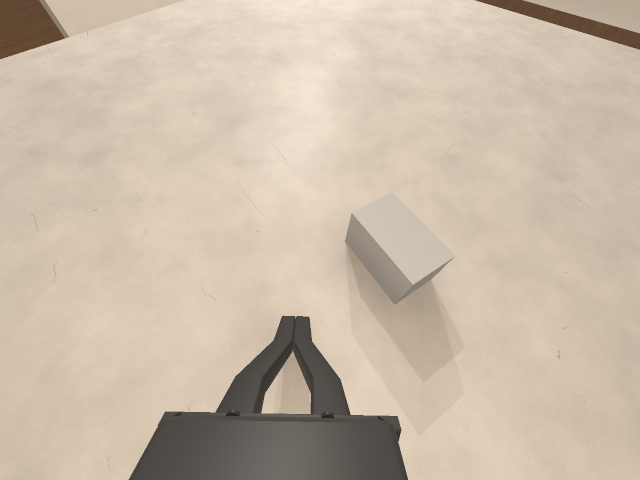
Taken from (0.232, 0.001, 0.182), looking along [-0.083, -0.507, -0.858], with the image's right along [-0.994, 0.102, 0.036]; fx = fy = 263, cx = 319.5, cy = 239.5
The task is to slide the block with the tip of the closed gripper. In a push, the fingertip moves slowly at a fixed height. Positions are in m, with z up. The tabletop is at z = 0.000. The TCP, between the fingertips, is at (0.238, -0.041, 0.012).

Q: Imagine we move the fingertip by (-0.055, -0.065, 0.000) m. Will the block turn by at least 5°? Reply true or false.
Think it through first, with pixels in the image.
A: The push goes from (295, 321) to (361, 230).
In the image, it goes mostly up.
The center of mass is at (393, 247). Projected to the push's height, it's at (390, 252).
The push's line passes left of the center of mass.
Pushing up, left of the center of mass, turns it clockwise.
Answer: true

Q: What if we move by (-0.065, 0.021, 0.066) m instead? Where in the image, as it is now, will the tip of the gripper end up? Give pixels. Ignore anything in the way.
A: (455, 318)
